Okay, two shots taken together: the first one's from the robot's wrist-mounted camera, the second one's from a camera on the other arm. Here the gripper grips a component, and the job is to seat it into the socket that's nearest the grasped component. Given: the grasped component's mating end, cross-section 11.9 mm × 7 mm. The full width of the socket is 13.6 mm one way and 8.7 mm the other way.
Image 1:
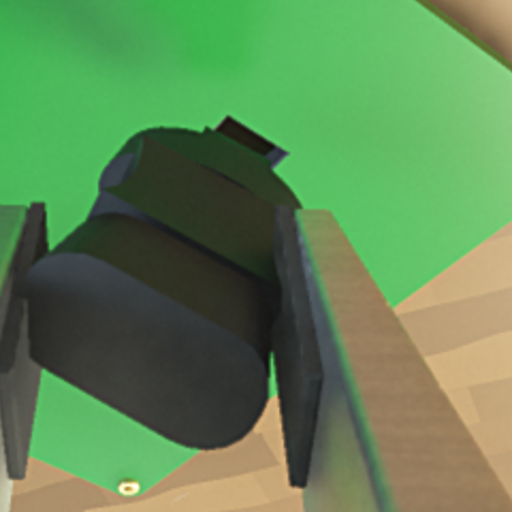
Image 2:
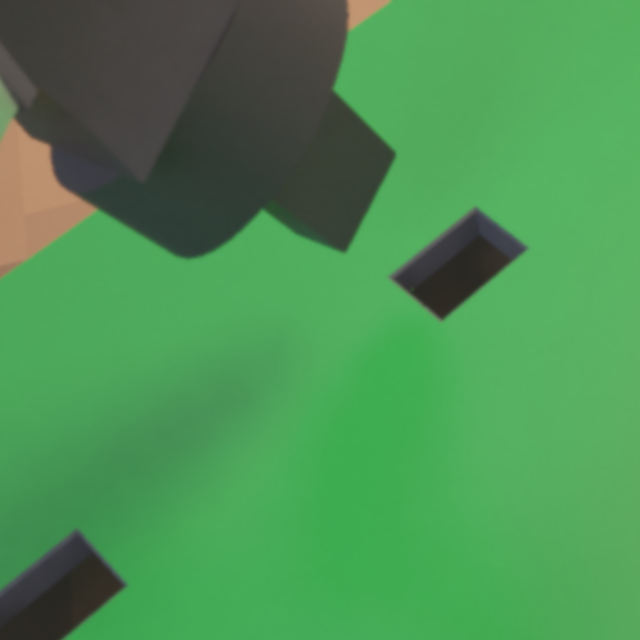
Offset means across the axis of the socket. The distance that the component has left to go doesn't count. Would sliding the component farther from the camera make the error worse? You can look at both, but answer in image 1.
No
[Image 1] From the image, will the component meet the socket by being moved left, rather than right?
No
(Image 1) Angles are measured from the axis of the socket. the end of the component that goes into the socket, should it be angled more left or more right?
left
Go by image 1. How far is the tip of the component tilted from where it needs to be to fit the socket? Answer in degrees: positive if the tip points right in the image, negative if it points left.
+10°
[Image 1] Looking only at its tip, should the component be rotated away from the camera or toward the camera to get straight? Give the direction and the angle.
Toward the camera, 21°
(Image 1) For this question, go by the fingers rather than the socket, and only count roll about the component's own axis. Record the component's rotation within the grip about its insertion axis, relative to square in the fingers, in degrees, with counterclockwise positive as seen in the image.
-25°
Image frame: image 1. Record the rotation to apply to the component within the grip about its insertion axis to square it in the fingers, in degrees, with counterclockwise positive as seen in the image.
+25°
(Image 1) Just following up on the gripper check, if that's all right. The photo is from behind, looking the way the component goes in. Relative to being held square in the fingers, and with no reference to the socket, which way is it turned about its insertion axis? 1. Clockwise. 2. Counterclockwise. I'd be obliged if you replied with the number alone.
1
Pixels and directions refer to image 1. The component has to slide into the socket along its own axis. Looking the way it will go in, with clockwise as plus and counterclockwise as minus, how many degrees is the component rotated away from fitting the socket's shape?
-13°
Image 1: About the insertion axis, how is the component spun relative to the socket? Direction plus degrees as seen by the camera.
CCW 13°
